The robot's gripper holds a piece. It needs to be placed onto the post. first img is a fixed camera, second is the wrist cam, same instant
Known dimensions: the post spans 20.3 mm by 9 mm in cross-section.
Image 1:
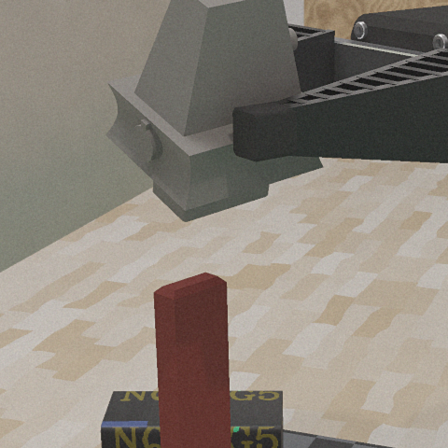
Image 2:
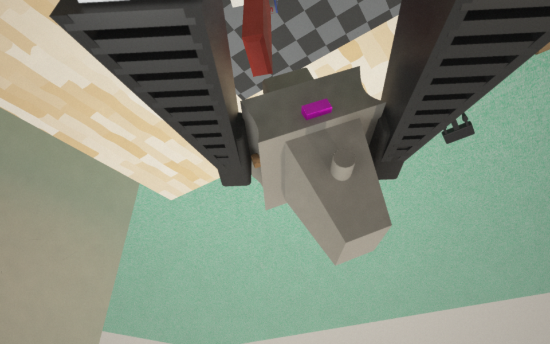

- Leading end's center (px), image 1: [210, 193]
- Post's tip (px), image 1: [190, 281]
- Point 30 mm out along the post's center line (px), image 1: [186, 180]
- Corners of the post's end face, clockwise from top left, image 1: [162, 286], [205, 272], [217, 276], [174, 290]
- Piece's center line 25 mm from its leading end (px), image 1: [218, 115]
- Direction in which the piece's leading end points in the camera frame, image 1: [-0.13, 0.79, 0.60]
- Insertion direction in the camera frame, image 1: [0.00, 0.95, 0.33]
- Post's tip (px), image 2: [257, 58]
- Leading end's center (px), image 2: [284, 100]
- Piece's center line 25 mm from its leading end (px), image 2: [311, 152]
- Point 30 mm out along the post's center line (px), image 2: [257, 107]
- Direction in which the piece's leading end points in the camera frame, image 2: [-0.35, -0.80, 0.48]
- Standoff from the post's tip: 28 mm
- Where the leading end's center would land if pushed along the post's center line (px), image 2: [282, 55]
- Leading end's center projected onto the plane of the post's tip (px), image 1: [213, 290]
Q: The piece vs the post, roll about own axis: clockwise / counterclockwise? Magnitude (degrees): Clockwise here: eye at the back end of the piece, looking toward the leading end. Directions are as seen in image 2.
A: 8° clockwise
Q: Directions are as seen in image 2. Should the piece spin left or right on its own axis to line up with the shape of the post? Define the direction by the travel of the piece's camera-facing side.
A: Left
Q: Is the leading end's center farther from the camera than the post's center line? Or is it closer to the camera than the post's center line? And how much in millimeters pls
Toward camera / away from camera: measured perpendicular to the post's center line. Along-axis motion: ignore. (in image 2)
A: 1 mm closer
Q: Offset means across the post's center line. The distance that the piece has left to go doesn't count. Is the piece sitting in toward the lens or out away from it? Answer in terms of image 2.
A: in
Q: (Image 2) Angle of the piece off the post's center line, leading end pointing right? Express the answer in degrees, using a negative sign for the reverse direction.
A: -19
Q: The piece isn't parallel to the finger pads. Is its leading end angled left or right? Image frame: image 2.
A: Left
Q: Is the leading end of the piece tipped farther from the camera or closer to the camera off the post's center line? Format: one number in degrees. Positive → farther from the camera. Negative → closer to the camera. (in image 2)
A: -5
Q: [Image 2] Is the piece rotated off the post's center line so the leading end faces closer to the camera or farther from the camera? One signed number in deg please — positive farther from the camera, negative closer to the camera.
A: -5
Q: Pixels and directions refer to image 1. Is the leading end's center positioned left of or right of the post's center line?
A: Right
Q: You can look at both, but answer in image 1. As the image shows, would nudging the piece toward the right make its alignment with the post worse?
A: Yes
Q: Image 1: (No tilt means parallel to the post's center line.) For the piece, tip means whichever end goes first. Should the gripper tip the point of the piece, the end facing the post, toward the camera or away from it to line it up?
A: Toward the camera
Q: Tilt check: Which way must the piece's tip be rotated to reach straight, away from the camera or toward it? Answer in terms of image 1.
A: The tip must be rotated 19° toward the camera.
